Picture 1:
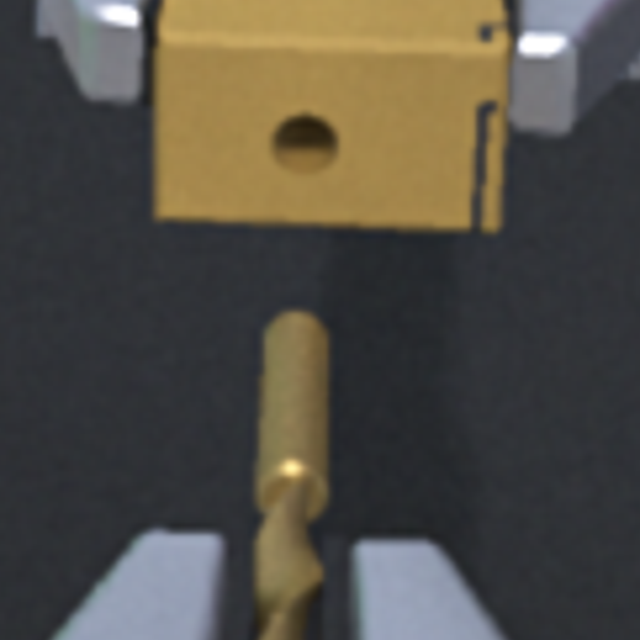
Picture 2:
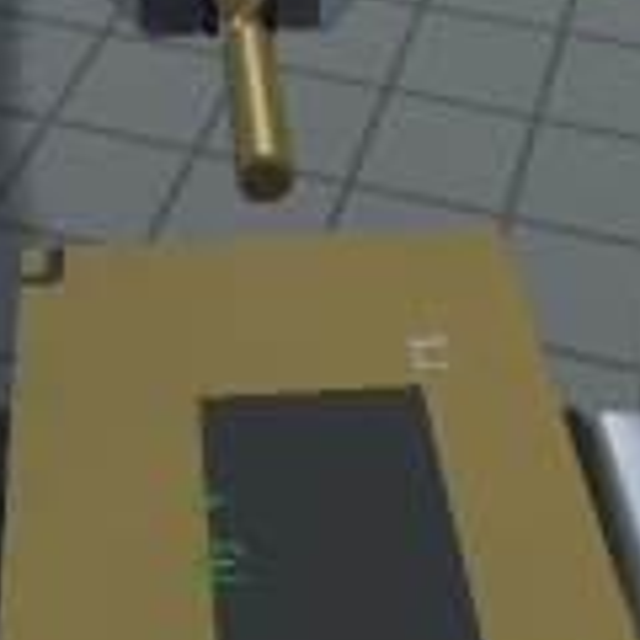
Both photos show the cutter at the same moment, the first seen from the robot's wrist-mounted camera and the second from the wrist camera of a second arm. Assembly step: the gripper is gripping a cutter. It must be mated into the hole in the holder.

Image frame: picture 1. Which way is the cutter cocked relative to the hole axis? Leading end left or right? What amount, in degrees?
0 degrees
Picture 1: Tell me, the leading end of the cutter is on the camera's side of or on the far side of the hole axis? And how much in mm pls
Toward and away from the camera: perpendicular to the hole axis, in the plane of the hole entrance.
far side, 3.9 mm
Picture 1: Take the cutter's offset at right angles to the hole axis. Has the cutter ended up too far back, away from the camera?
Yes
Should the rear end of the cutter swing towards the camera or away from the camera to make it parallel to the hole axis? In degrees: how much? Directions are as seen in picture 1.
away, 3 degrees
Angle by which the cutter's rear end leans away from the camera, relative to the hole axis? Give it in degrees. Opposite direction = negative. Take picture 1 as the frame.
-3
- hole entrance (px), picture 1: [305, 145]
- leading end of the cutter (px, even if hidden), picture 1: [296, 337]
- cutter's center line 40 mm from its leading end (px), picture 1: [288, 589]
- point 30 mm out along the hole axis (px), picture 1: [300, 280]
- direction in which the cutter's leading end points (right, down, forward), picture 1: [0.02, -0.24, 0.97]
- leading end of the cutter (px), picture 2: [266, 182]
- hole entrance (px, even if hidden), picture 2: [294, 357]
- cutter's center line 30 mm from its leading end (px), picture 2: [246, 33]
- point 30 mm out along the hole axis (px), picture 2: [267, 172]
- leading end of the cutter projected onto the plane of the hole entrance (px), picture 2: [297, 394]
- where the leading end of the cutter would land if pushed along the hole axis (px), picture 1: [301, 175]
